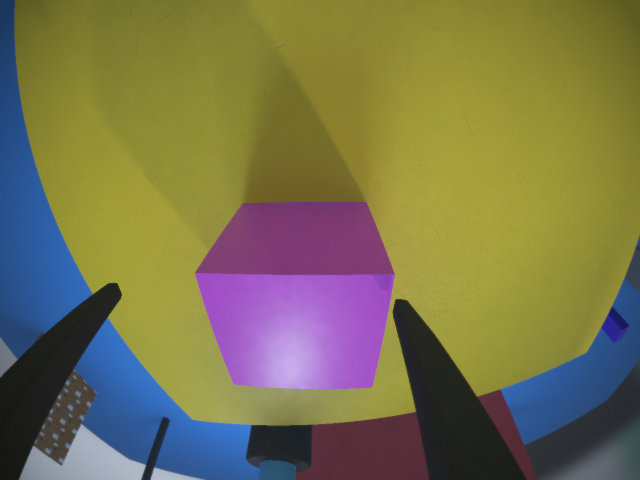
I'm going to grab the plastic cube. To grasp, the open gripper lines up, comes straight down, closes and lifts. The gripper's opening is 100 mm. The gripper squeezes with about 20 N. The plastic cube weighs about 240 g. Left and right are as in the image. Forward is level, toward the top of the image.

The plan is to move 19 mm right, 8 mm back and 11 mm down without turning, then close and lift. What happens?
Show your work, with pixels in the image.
Open fingertips: (175, 291) and (431, 299)
Their height above the table: 57 mm
Way in: clear.
The fingers overlap it by 8 mm from their tips.
Width at the pads: 64 mm
Once gripped, the pads press on it head-on.
Weight: about 240 g
Center of mass: (302, 291), 16 mm horizontally from the middle of where it's gripped
The pads can hold that.
Answer: It's held firmly, and lifts cleanly.

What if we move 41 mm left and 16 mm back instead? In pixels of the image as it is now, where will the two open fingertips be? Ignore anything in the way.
(73, 308) and (271, 338)

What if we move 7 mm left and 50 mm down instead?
(161, 231) and (356, 235)

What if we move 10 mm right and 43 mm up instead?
(77, 381) and (466, 418)

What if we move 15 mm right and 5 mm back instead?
(154, 303) and (434, 314)
